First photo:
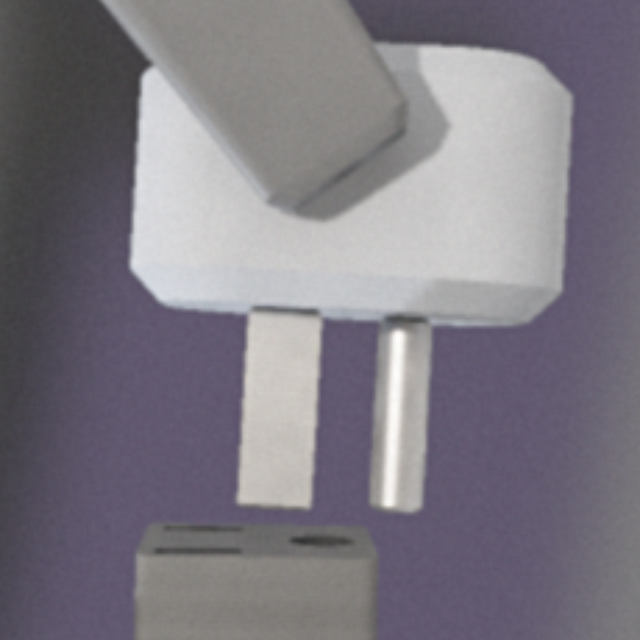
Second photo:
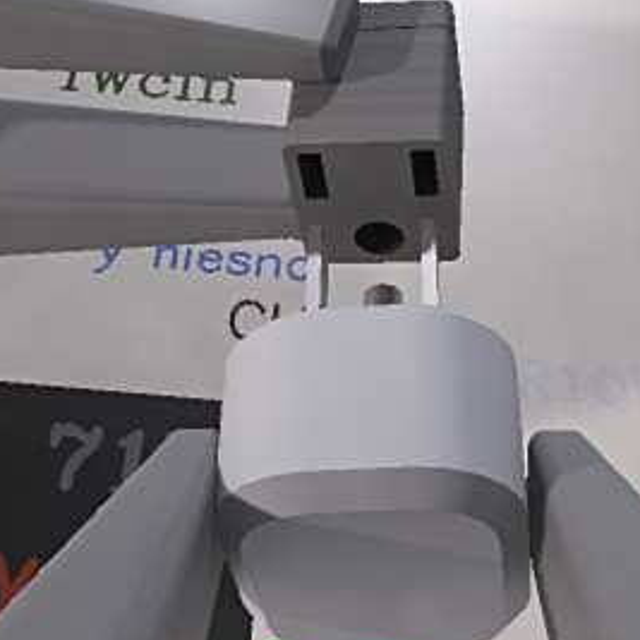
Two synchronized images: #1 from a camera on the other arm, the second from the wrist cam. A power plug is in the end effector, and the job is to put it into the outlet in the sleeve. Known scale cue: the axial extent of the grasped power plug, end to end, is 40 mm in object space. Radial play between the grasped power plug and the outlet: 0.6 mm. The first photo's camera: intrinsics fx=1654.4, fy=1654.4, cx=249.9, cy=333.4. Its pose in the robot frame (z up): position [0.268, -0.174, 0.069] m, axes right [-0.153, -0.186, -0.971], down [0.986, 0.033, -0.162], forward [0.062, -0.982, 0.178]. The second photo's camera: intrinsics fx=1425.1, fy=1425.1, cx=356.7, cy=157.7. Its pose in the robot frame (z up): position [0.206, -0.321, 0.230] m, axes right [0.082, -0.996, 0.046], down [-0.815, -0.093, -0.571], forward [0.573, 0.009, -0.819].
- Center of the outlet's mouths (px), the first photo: [257, 540]
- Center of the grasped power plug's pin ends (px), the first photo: [330, 506]
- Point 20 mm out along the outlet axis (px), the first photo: [260, 320]
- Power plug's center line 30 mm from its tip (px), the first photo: [349, 178]
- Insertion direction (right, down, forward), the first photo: [-0.01, 1.00, 0.04]
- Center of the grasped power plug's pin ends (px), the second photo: [378, 263]
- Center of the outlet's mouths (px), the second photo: [373, 205]
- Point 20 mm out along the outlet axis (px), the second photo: [361, 347]
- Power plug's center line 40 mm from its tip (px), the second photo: [378, 588]
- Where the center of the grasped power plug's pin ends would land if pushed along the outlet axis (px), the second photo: [380, 242]
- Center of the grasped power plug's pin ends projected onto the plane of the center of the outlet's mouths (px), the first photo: [330, 541]
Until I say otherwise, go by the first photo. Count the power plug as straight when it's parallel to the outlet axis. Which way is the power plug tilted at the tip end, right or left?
Left
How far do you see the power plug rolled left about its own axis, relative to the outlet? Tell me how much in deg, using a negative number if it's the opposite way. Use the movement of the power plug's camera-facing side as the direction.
+1
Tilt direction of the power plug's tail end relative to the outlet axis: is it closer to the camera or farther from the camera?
Farther
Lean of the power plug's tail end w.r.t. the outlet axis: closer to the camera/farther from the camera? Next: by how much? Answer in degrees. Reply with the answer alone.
Farther, 3 degrees
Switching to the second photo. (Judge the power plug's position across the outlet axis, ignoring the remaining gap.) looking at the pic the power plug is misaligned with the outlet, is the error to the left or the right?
to the right
